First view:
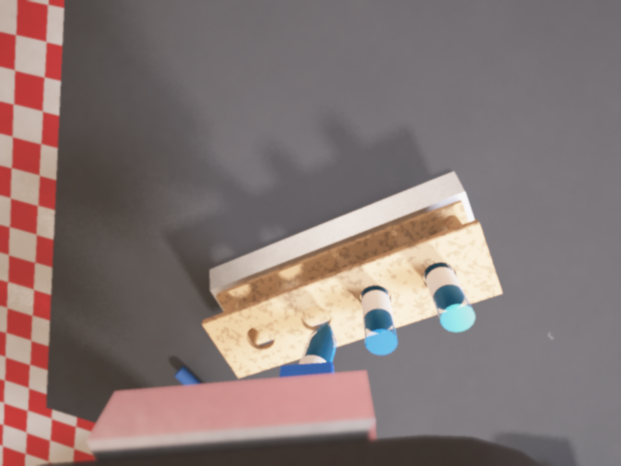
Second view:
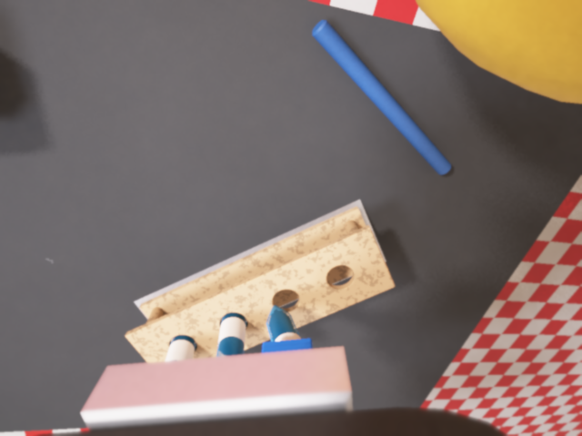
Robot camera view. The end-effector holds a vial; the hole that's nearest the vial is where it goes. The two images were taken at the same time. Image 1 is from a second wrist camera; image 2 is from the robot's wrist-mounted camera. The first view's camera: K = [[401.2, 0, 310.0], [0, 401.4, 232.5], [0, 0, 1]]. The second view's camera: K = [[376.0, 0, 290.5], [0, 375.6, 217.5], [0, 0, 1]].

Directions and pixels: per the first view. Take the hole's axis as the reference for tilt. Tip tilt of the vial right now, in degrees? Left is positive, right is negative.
-10°
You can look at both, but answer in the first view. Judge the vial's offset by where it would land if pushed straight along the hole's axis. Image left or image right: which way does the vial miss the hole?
Image right
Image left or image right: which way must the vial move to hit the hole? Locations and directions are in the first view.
Image left
